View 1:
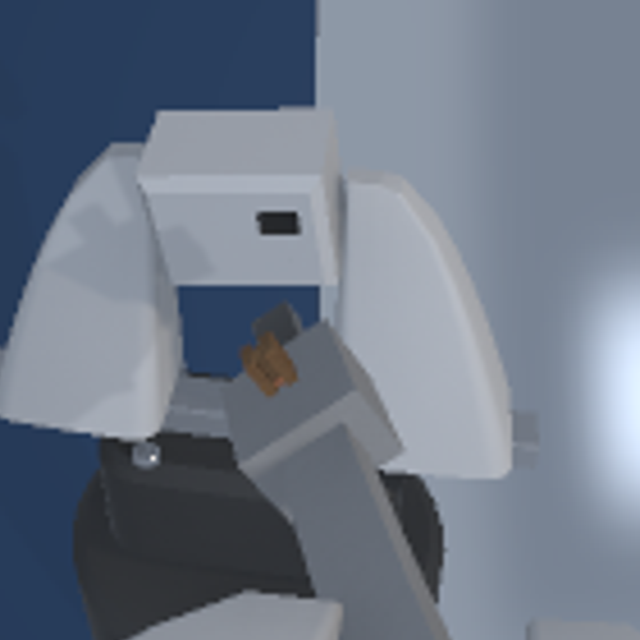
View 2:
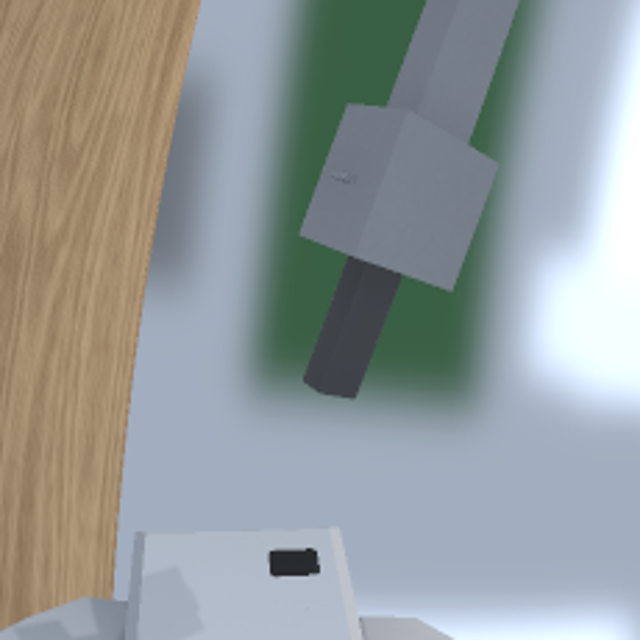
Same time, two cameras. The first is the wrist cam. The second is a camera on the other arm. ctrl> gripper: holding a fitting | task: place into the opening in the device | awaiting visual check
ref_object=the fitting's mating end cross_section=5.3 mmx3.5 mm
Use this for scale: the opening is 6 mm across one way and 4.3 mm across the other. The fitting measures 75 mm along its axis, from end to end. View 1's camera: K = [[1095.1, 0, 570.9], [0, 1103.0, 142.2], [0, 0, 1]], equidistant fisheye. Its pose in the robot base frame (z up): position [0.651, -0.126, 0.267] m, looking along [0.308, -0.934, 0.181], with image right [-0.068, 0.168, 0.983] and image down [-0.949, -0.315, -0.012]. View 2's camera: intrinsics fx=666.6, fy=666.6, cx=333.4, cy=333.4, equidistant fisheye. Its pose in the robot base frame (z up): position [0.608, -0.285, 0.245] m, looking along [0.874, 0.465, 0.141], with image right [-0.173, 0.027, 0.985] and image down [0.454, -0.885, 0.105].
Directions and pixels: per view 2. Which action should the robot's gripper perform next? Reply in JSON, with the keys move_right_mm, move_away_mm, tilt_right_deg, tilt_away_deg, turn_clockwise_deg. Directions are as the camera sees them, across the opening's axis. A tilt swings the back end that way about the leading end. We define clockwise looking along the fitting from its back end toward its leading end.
{"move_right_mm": -2.5, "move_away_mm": -5.0, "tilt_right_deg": -16, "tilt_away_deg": -21, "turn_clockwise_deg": 24}
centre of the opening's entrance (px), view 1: [278, 223]
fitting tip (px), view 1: [275, 321]
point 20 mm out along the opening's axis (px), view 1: [258, 332]
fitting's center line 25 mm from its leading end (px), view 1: [315, 438]
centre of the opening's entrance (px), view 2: [294, 562]
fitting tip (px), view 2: [328, 390]
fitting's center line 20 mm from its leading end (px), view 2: [396, 211]
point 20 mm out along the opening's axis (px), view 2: [301, 433]
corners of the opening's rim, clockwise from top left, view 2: [267, 550], [316, 548], [321, 574], [270, 577]
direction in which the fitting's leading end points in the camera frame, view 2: [-0.35, 0.93, 0.14]
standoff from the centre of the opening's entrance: 22.2 mm
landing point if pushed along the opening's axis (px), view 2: [316, 534]
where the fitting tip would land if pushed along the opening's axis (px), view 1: [297, 198]
